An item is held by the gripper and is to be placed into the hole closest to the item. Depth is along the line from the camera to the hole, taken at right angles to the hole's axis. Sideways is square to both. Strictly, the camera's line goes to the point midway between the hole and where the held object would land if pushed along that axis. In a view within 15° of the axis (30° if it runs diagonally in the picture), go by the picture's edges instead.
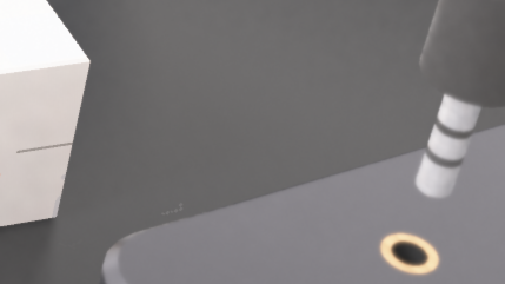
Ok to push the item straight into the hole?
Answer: Yes. It's lined up and straight, so guide it straight in.

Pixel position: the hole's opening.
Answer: (409, 253)

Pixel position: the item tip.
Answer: (432, 189)

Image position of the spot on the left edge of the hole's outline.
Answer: (391, 247)

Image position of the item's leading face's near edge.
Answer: (429, 196)

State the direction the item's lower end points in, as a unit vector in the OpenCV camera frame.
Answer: [-0.13, 0.82, 0.55]

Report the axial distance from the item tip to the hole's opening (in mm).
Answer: 8.3

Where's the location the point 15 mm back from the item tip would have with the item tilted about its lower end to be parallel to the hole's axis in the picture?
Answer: (474, 66)

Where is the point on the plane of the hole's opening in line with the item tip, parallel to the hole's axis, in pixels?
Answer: (410, 253)
